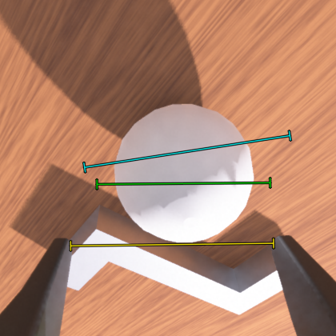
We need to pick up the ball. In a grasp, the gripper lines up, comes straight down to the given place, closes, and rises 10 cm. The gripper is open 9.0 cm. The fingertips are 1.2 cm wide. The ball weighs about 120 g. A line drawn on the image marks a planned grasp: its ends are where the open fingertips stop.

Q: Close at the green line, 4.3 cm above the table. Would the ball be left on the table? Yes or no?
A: No
